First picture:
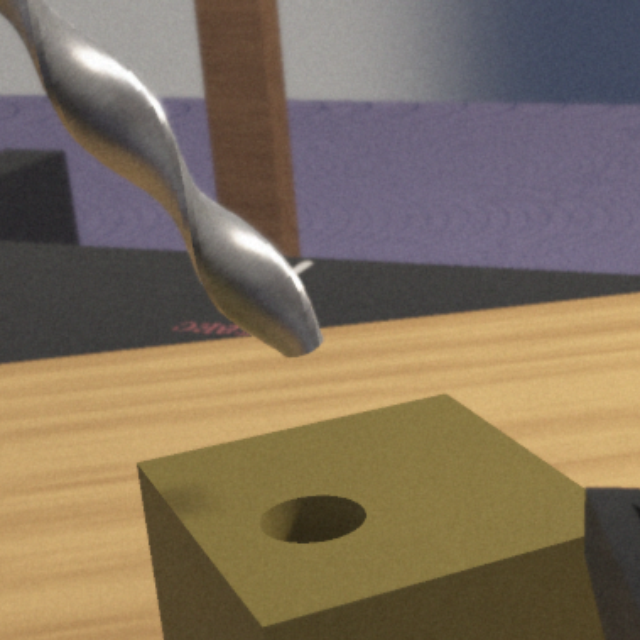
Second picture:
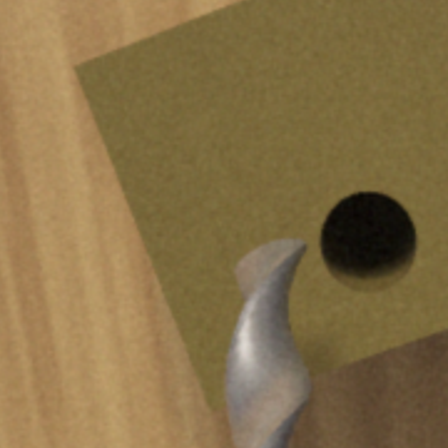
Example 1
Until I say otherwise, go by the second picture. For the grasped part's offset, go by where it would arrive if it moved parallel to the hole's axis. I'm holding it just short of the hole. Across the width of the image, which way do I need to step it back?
To the right.

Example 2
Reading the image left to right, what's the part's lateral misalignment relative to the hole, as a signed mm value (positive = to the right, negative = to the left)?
-13.1 mm

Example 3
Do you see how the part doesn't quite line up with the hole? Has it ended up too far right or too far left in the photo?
It's ended up too far left.

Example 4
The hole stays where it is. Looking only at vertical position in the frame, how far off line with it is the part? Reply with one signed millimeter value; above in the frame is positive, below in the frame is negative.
+0.8 mm

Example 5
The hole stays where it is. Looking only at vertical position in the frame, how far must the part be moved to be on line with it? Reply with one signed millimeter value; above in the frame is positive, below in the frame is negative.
-0.8 mm

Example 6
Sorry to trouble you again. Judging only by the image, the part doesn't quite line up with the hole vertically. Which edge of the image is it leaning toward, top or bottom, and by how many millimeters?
Top, 0.8 mm

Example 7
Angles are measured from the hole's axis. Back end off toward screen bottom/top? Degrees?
Toward screen bottom, 33°

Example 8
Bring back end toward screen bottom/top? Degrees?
Toward screen top, 33°
